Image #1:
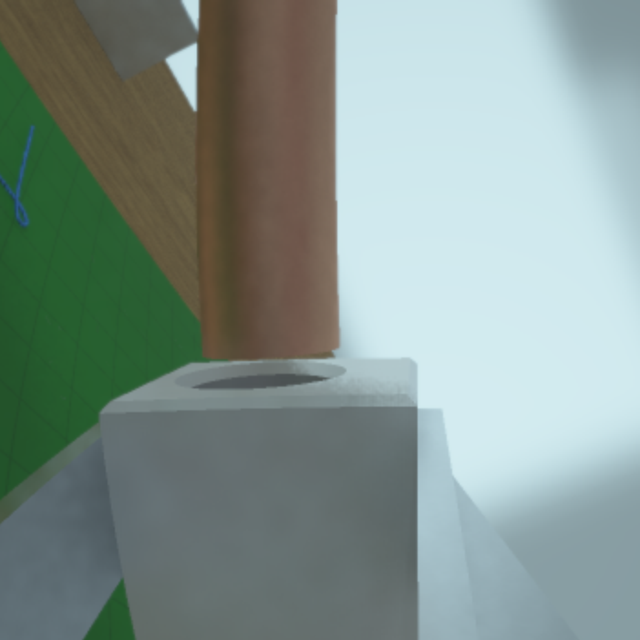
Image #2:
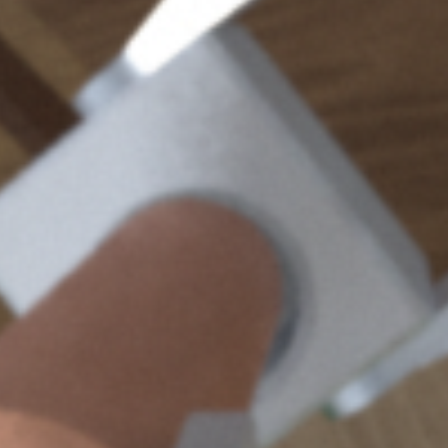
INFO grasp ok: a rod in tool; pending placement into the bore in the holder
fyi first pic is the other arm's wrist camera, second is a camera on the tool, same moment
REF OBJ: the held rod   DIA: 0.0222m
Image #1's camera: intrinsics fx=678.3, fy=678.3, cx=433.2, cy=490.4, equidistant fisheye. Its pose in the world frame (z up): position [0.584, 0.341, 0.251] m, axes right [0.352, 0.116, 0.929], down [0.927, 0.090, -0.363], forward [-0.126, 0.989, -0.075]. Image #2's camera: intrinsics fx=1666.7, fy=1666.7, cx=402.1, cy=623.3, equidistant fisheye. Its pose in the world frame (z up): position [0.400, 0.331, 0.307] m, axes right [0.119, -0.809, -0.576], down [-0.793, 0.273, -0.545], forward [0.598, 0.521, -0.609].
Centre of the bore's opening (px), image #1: (260, 373)
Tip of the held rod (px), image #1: (271, 350)
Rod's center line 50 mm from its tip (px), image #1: (266, 47)
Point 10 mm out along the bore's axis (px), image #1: (257, 312)
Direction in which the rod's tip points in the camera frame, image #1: [0.01, 0.95, 0.31]
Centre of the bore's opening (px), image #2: (197, 306)
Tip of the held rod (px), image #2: (188, 291)
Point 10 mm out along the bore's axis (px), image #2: (188, 320)
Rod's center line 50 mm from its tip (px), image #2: (124, 390)
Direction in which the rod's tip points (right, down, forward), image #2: [-0.01, -0.36, 0.93]
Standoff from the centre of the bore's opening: 3.9 mm
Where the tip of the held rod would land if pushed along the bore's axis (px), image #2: (191, 286)
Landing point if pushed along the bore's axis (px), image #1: (272, 374)

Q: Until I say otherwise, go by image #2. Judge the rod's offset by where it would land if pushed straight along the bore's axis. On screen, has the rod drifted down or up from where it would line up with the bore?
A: Up

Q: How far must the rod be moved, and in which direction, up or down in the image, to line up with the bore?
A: 2.4 mm down

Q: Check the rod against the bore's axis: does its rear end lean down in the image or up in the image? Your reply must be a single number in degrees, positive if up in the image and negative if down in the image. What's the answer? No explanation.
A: -1

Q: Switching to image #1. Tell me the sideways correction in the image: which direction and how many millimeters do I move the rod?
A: Left, 2.0 mm
